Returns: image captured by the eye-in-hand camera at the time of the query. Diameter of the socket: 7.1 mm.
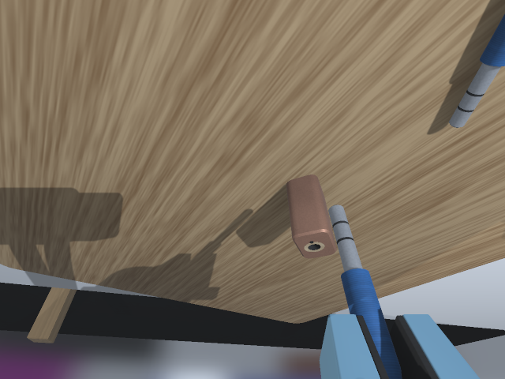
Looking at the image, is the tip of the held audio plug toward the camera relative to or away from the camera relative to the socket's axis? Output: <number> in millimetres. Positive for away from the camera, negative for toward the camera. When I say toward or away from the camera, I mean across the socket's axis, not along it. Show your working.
Tip at (335, 208), socket at (314, 247)
Gap along the axis ≈ 3.3 mm
Pushed straight in, it lands at (333, 202)
Its miss has a component of 40.9 px toward the camera
Scale that way ≈ 1.07 px/mm
Offset = 40.9 / 1.07 = 38.2 mm
Final answer: -38.2
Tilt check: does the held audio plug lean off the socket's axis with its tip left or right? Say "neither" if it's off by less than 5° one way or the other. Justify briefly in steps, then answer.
Tip at (335, 208)
50 mm back along its center line: (373, 339)
If it were straight, that would be at (369, 340)
The difference has a component of 3.4 px right
At about 3.52 px/mm, that's 3.4 / 3.52 = 1.0 mm
Its back end leans asin(1.0 / 50) = 1° that way, so its tip points left
Final answer: neither
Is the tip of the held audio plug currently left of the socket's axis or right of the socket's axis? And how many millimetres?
Right, 13.5 mm
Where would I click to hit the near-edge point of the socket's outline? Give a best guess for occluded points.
(313, 244)
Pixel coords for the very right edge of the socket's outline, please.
(320, 246)
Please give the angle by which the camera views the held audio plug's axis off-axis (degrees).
53°
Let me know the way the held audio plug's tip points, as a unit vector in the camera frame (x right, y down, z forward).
[-0.01, -0.73, 0.68]
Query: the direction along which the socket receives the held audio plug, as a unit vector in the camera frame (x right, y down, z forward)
[0.00, -0.76, 0.65]
